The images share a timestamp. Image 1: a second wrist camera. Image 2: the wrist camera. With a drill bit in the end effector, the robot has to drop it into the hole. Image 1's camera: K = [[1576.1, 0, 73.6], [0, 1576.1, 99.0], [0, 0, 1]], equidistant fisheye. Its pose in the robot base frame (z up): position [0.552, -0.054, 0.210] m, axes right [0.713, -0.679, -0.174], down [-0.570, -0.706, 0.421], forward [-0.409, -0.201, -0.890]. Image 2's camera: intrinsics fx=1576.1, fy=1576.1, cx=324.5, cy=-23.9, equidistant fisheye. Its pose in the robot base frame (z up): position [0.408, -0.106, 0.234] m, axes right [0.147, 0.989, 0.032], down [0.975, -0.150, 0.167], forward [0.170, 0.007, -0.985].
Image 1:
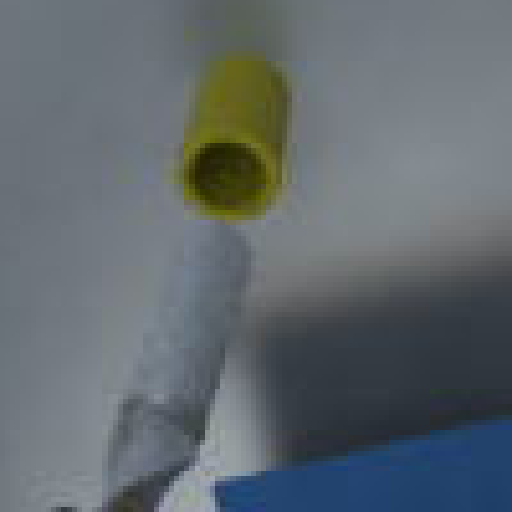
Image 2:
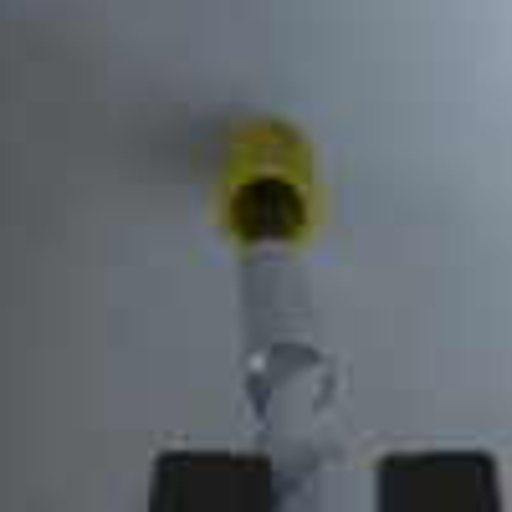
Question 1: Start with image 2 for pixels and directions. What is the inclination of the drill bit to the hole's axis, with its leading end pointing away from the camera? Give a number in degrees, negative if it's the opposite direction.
2
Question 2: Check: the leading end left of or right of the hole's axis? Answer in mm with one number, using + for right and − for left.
0.4
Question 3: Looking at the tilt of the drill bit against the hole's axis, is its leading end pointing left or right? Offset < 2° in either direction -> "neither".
Left
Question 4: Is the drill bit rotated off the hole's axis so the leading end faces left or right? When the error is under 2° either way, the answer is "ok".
Left
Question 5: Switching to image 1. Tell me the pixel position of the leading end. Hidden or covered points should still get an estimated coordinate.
(216, 252)
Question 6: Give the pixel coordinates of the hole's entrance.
(227, 178)
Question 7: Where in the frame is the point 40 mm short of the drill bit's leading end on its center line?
(155, 443)
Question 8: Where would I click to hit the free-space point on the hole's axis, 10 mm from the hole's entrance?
(220, 214)
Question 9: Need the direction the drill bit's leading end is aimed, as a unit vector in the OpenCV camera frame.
[0.23, -0.39, 0.89]
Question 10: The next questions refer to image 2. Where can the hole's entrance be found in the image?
(267, 212)
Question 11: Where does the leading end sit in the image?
(270, 270)
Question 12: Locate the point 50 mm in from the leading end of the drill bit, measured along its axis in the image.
(297, 431)
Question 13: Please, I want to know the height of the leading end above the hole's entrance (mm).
20.8 mm
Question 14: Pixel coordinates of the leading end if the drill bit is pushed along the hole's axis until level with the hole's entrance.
(270, 218)
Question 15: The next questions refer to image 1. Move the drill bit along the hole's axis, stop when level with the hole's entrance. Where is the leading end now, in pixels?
(231, 172)
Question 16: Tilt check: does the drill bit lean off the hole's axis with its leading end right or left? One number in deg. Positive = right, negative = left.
3
